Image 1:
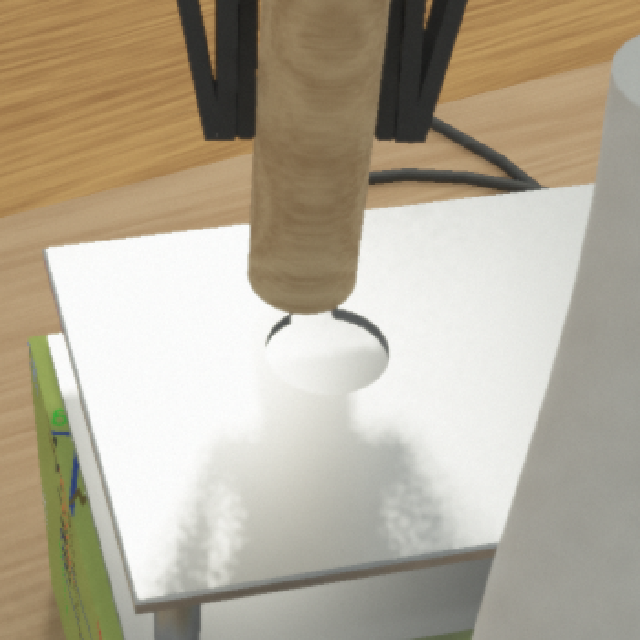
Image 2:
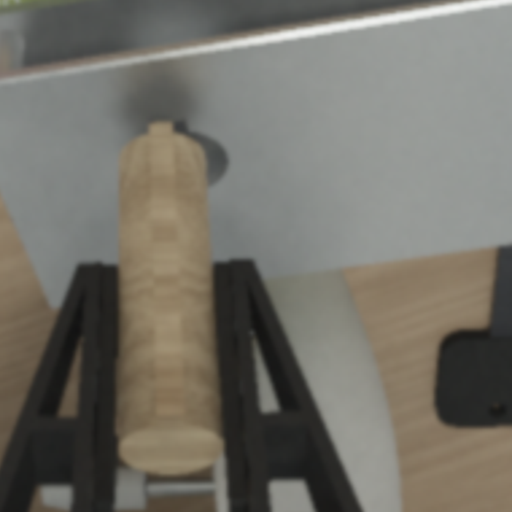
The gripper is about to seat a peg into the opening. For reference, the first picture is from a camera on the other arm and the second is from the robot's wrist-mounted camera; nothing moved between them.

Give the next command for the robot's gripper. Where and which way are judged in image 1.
Swing the peg's tail end 2° away from the viewer, pivoting on its tip. Roll it 11° anticlockwise, as seen from its tail end. Move the peg 3.6 mm to the right and 6.2 mm toward the viewer. Then push it straight in.
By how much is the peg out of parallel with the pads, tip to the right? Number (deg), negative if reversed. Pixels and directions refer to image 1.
-1
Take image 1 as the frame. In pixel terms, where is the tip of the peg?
x=301, y=275
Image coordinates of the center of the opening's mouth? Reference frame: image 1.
x=327, y=349
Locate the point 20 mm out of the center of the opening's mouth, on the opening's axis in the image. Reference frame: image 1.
x=340, y=209
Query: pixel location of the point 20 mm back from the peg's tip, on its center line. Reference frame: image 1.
x=313, y=134
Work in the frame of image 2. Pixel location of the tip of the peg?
x=161, y=160
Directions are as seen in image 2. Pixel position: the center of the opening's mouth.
x=180, y=163
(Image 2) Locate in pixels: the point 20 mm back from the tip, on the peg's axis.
x=165, y=281
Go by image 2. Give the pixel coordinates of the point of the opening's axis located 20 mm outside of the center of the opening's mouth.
x=185, y=275
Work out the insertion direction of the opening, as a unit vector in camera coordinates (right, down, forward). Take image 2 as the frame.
[-0.02, -0.67, 0.74]
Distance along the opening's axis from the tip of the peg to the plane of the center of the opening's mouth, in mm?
5.1 mm
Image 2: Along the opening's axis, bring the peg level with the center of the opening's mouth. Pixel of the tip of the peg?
x=161, y=133
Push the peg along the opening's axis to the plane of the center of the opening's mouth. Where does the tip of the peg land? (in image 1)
x=299, y=309
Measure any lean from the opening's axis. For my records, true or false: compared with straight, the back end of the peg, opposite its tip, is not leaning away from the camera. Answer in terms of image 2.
False
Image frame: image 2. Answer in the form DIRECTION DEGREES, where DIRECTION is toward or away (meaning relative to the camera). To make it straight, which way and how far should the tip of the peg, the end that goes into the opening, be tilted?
away 2
